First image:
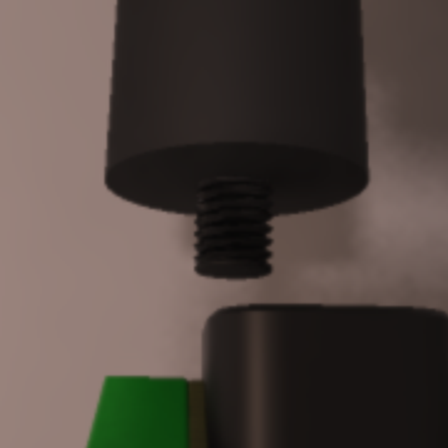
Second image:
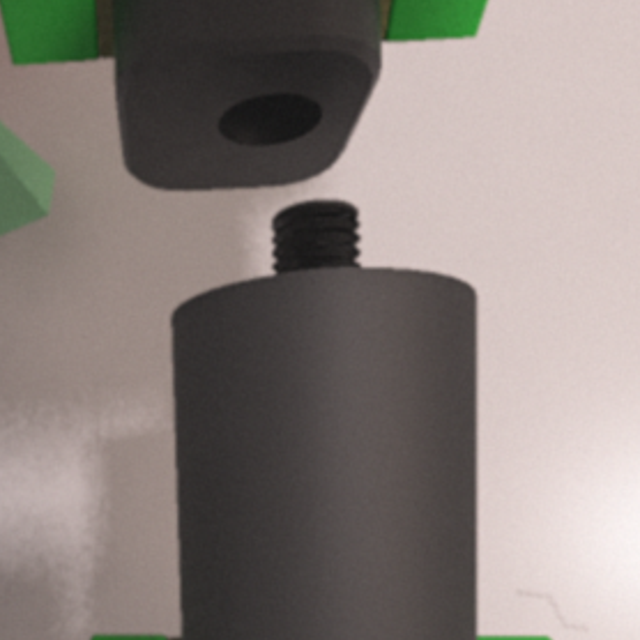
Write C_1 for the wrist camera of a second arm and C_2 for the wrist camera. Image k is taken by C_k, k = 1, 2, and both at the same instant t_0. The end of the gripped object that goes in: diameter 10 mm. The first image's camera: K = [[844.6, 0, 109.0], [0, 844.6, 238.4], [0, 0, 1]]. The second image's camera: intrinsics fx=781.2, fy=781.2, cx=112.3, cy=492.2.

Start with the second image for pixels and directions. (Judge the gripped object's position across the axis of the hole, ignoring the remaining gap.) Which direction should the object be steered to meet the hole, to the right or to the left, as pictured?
It should be steered to the left.
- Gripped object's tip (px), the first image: (232, 273)

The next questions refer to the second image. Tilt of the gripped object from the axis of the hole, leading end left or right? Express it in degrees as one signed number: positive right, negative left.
0.7
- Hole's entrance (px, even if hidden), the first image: (292, 319)
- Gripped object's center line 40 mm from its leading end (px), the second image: (321, 568)
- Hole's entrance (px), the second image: (269, 121)
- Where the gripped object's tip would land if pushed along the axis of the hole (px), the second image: (313, 157)
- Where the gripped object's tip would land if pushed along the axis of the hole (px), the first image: (232, 327)
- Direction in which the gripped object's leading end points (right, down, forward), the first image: [-0.04, 0.97, -0.22]

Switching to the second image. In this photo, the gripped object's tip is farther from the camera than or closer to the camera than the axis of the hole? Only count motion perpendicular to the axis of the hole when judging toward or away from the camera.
Farther

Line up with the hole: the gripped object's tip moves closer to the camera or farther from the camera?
Closer
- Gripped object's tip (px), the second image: (314, 214)
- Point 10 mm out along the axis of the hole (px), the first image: (291, 232)
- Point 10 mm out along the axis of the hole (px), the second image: (272, 216)
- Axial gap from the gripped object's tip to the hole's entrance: 7 mm
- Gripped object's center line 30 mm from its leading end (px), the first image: (235, 48)
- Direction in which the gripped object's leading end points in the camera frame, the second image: [-0.01, -1.00, 0.03]
